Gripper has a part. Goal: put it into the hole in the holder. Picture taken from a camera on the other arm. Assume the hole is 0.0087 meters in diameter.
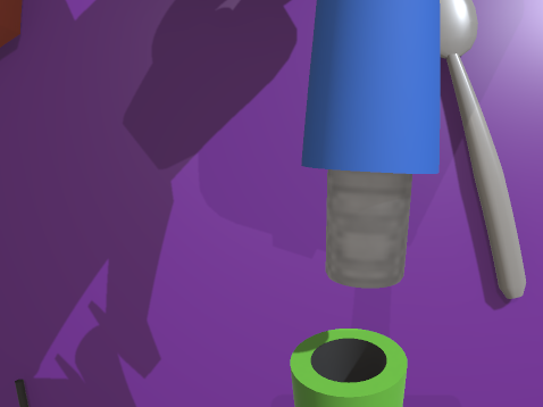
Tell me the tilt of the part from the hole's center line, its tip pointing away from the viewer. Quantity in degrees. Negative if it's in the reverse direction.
-4
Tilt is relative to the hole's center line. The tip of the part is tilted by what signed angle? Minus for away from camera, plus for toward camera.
+4°
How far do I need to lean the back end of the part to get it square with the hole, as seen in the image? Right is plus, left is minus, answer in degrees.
-2°
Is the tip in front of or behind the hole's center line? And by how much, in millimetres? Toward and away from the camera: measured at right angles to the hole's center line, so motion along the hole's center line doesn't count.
0 mm
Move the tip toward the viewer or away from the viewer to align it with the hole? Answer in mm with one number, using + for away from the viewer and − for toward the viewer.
0
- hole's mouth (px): (348, 358)
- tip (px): (364, 274)
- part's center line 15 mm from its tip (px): (372, 120)
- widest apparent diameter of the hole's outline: 76 px
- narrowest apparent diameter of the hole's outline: 44 px
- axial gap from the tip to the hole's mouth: 11 mm
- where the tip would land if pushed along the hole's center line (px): (362, 361)
